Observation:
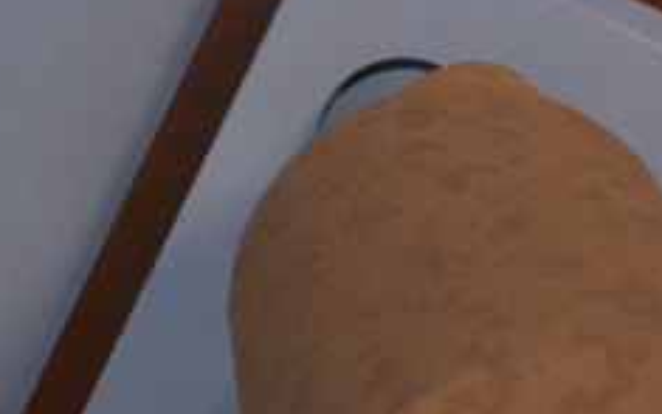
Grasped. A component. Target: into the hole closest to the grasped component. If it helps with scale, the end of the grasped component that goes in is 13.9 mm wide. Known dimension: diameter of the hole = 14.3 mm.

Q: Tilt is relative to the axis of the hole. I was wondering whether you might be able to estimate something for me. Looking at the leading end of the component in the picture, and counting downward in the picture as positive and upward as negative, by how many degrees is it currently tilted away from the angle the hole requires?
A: -7°
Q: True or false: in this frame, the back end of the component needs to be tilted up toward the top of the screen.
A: True
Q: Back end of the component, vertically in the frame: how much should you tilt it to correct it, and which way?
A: 7°, up
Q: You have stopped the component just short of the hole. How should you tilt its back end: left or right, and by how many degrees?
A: Left, 12°
